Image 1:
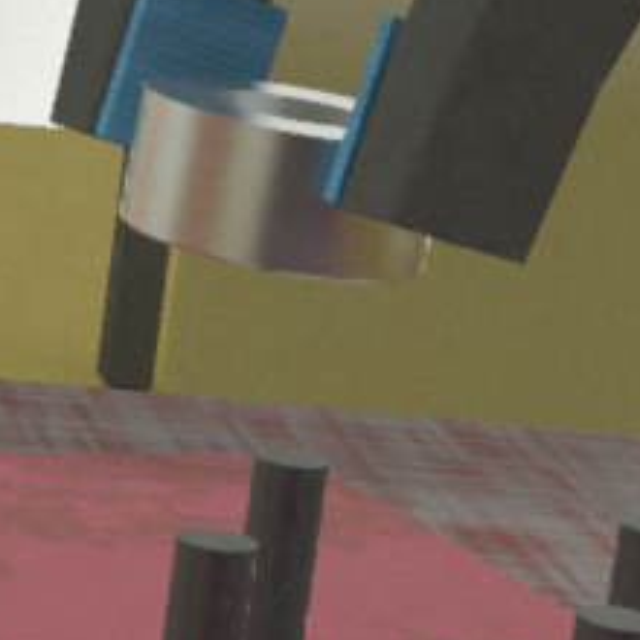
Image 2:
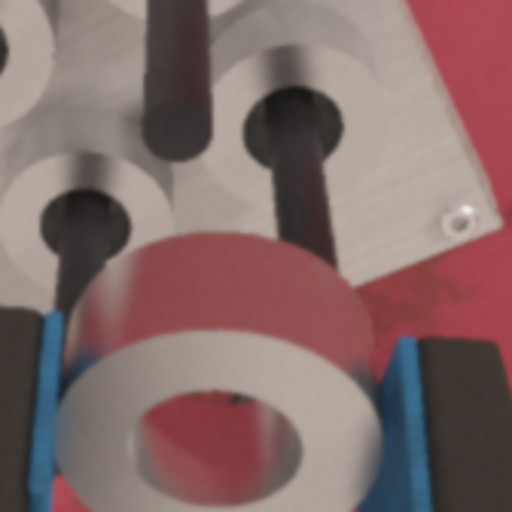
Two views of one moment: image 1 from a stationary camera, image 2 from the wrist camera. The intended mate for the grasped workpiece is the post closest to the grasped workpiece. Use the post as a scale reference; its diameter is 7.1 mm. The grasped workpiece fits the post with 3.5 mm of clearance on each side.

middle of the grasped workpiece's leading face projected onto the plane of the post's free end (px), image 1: (232, 520)
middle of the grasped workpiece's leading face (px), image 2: (218, 349)
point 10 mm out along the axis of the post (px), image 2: (177, 189)
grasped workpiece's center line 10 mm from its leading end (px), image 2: (215, 433)
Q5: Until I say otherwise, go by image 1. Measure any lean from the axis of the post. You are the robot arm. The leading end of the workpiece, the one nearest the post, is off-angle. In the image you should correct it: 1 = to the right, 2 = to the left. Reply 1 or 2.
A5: 1
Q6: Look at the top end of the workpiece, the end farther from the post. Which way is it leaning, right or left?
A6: Right
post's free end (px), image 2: (177, 131)
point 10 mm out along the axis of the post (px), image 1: (232, 428)
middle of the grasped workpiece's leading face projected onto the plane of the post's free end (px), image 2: (213, 184)
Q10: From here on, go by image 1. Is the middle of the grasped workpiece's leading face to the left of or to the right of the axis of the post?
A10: right
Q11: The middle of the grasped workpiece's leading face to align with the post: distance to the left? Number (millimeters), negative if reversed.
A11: 1
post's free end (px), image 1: (217, 539)
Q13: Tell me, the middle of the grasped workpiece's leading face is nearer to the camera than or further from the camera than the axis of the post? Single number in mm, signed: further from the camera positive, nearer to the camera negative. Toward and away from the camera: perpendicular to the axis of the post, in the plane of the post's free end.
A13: 7
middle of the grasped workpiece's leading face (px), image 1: (270, 243)
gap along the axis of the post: 25 mm
